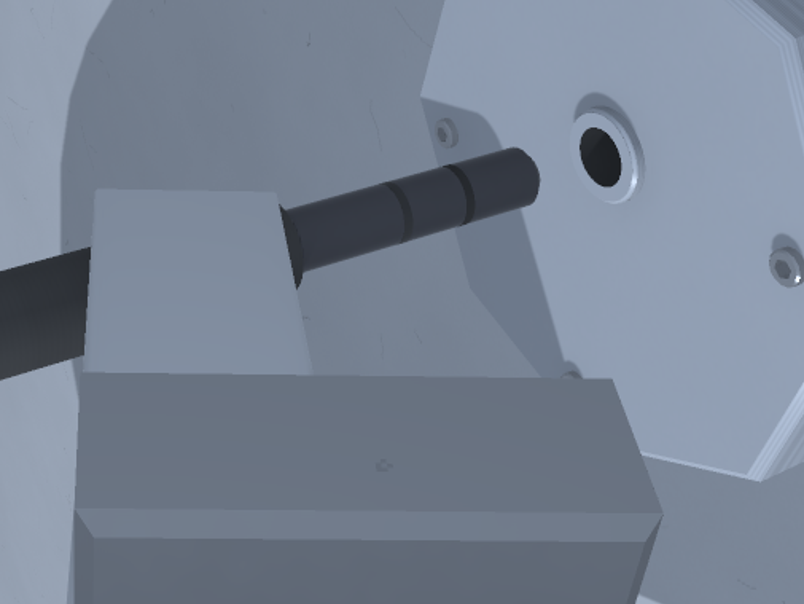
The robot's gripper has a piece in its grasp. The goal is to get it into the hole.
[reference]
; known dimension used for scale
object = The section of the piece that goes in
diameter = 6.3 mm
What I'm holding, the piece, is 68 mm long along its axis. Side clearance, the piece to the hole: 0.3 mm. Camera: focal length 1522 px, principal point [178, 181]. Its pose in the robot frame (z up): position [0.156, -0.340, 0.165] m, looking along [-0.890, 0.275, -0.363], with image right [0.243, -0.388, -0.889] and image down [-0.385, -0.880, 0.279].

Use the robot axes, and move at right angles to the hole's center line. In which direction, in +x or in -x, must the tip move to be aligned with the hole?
-x
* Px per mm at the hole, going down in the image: 8.9

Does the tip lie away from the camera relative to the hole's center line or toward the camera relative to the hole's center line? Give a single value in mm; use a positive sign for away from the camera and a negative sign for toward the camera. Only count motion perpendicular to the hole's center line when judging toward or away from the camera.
-7.7

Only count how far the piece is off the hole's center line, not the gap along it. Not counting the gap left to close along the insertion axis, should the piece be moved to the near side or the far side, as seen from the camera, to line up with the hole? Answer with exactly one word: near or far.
far

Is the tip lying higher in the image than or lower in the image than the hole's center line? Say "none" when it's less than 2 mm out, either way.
none

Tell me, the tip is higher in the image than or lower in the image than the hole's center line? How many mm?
Higher, 0.9 mm

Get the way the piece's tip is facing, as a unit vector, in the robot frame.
[-0.05, -0.03, -1.00]
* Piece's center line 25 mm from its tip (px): [322, 233]
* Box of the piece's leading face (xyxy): [512, 153, 540, 195]

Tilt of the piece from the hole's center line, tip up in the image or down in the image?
Down
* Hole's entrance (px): [600, 157]

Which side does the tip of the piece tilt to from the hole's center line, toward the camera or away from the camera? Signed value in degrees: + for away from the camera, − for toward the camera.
2

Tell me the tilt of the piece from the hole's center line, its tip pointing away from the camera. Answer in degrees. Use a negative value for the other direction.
2
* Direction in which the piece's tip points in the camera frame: [0.89, -0.23, 0.39]
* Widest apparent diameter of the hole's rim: 63 px
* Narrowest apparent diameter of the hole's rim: 38 px
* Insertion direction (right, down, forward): [0.89, -0.28, 0.36]

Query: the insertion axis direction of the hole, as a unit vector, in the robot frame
[0.00, 0.00, -1.00]
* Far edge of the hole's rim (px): [582, 163]

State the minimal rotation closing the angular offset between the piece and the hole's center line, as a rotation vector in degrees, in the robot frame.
[2, -3, 0]
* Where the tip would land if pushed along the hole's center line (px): [639, 135]
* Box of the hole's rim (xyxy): [579, 127, 621, 187]
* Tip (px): [526, 174]
